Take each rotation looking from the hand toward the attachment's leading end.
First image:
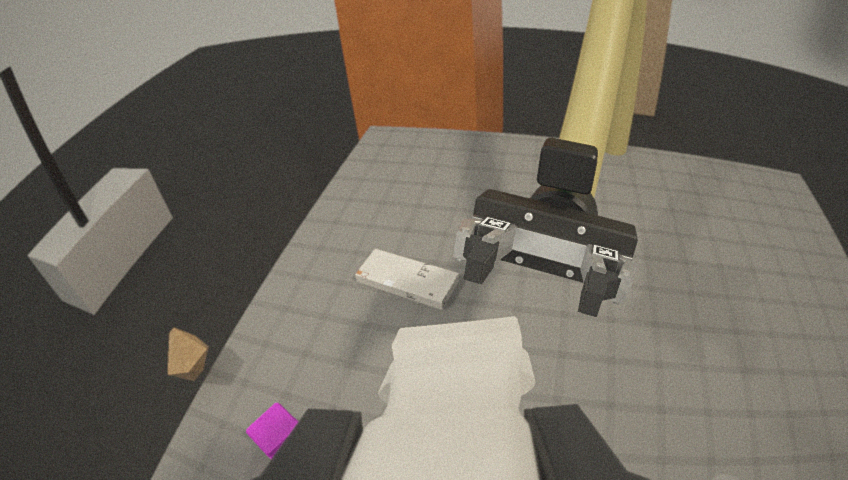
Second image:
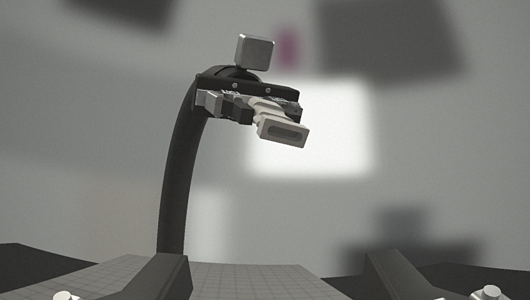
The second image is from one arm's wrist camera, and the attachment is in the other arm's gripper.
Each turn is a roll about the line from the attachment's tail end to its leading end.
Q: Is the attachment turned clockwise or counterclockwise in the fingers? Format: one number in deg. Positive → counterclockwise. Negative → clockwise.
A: 6.6
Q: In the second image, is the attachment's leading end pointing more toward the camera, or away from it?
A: Toward
